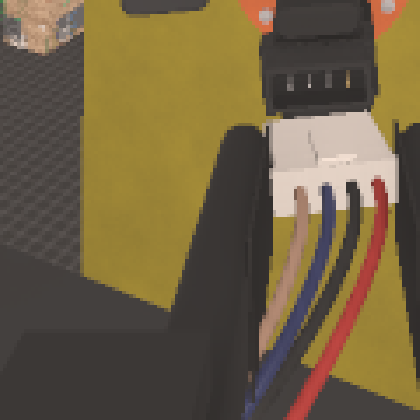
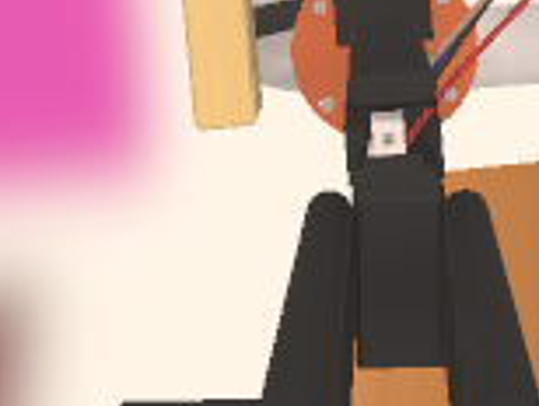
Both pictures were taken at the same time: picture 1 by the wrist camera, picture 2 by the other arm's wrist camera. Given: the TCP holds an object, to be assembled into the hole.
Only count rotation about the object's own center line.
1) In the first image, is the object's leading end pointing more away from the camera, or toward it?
away

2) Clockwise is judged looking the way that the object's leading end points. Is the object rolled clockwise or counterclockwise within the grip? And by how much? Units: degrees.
2° counterclockwise
